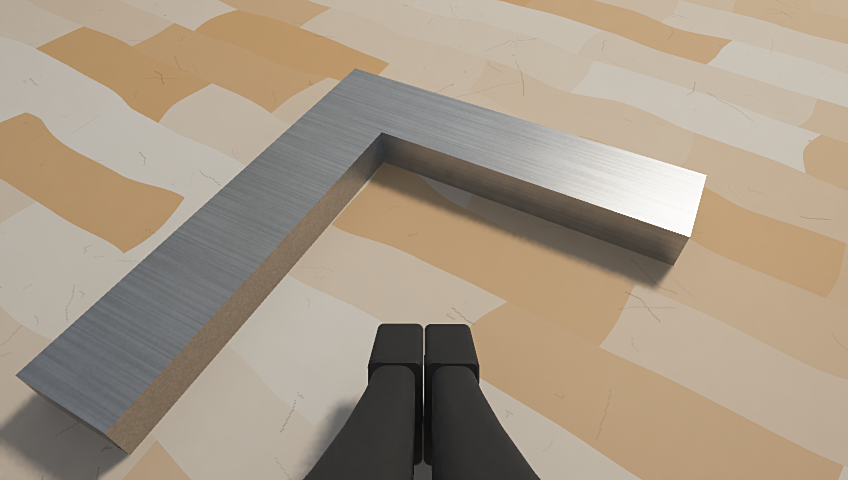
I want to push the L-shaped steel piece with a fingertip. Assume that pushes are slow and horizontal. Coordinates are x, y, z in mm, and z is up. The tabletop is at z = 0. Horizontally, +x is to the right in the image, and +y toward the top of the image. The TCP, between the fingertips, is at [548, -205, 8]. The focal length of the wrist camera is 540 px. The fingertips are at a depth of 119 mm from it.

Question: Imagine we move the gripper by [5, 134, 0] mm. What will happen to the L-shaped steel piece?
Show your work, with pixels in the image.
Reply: The push goes from [423, 368] to [436, 48].
In the image, it goes mostly up.
The center of mass is at [384, 194]. Projected to the push's height, it's at [383, 189].
The push's line passes right of the center of mass.
Pushing up, right of the center of mass, turns it counterclockwise.
Answer: It slides, and turns counterclockwise by about 25° (seen from above).
